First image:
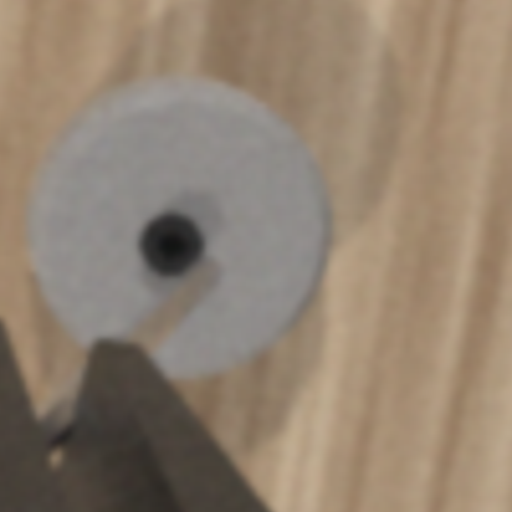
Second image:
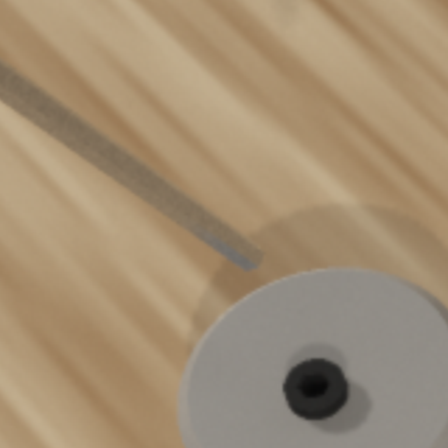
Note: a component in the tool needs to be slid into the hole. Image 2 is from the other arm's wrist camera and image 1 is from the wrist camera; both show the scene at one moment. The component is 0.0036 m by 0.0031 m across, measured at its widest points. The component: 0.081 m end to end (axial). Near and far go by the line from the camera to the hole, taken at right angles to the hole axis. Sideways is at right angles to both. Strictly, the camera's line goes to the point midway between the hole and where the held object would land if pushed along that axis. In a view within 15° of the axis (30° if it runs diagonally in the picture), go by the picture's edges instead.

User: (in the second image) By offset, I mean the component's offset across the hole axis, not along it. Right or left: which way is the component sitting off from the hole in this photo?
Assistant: left

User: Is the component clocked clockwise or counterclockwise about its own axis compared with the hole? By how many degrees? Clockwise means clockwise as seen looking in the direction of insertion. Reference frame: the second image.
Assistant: Can't tell exactly from this view: somewhere between 10° clockwise and 19° counterclockwise. A closer look or another angle would help.

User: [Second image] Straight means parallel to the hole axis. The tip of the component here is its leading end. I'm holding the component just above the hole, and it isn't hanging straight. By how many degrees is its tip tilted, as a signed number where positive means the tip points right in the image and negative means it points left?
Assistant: 20°

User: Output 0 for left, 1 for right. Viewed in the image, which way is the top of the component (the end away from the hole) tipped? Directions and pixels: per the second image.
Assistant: 0

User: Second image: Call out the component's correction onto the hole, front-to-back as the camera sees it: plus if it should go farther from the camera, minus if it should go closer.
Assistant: -2.8 mm

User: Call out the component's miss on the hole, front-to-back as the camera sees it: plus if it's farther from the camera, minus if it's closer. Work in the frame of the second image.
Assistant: +2.8 mm

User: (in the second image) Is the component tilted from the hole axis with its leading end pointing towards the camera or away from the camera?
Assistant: away

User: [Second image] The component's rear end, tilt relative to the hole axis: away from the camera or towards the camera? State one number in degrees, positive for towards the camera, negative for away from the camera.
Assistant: 6
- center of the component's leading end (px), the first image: [208, 271]
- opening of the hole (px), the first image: [173, 247]
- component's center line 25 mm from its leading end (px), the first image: [163, 315]
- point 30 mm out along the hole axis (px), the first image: [218, 312]
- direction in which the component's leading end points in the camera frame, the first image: [0.34, -0.12, 0.93]
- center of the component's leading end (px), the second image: [252, 258]
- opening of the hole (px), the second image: [314, 384]
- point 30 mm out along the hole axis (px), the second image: [256, 238]
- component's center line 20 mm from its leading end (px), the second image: [154, 188]
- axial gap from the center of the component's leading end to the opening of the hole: 23.7 mm
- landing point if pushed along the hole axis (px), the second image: [297, 371]
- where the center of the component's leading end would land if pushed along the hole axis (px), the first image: [174, 223]

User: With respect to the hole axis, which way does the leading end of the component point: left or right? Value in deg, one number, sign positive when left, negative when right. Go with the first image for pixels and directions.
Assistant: -21

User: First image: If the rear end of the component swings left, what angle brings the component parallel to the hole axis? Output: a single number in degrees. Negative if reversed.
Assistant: -21
